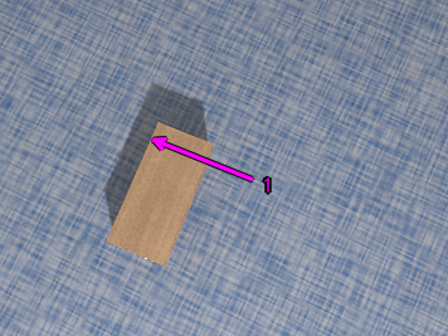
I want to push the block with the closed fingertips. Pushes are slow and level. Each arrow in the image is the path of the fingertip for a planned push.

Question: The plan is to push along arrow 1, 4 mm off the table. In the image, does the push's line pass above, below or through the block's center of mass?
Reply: Above it

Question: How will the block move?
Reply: It slides, and turns counterclockwise by about 45° (seen from above).
